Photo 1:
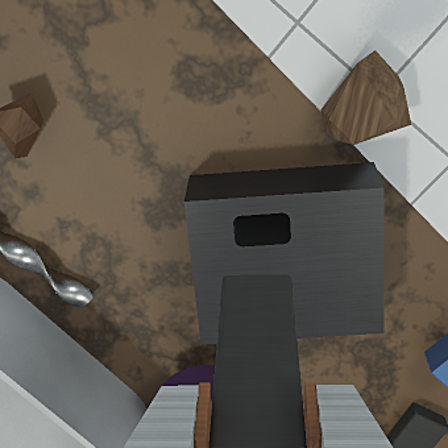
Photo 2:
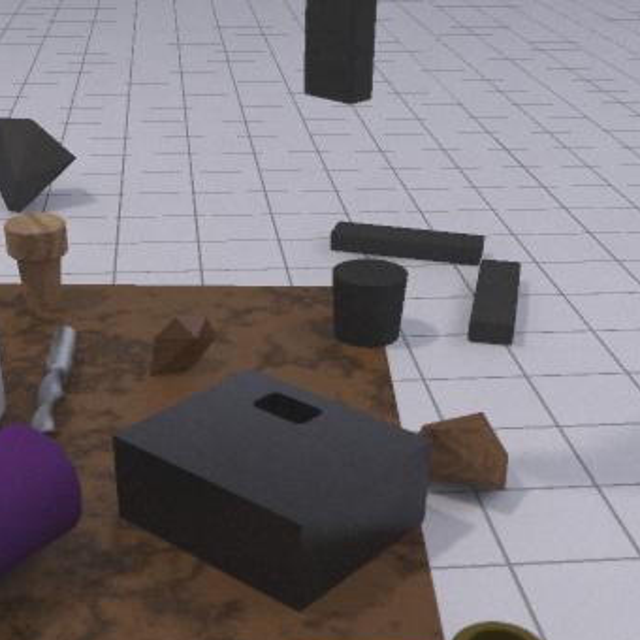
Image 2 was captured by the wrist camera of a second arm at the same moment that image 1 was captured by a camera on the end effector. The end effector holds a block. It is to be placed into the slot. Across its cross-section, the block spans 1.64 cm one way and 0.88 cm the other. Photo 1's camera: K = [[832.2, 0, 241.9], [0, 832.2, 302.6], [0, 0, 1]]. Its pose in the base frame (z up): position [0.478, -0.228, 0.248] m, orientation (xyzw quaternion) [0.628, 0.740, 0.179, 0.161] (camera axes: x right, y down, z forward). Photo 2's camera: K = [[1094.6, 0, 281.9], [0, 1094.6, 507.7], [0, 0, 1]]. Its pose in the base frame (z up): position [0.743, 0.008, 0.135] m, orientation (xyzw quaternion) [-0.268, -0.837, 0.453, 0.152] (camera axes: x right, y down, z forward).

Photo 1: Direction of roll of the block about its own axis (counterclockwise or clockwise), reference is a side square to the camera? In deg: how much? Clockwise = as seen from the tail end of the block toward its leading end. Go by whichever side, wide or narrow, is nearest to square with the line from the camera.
0°

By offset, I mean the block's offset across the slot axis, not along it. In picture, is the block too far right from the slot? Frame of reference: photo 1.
No

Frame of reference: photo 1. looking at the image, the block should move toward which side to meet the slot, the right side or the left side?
the right side

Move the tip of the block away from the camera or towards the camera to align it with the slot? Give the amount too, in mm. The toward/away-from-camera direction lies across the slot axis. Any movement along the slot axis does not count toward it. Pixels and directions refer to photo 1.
away, 18.0 mm

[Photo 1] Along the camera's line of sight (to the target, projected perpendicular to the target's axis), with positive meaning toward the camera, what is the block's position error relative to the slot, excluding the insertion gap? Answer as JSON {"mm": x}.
{"mm": 18.0}

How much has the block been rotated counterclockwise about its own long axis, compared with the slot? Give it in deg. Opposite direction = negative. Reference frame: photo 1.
-4

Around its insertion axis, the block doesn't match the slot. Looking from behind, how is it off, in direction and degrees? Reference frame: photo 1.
Clockwise by 4°
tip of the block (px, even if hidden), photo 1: (257,290)
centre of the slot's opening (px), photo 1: (262,230)
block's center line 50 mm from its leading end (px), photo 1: (257,415)
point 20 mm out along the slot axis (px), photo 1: (262,255)
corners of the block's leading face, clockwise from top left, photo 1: (223,276), (289,275), (289,305), (224,305)
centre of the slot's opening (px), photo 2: (287,407)
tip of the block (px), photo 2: (337,96)
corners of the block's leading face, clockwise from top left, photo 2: (303,94), (324,89), (371,99), (350,104)
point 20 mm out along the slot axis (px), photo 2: (288,340)
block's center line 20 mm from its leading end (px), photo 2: (340,8)
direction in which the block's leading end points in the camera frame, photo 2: [-0.01, 0.84, 0.54]
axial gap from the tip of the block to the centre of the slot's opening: 79.1 mm
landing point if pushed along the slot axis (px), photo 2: (326,385)
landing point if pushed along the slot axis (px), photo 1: (256,178)
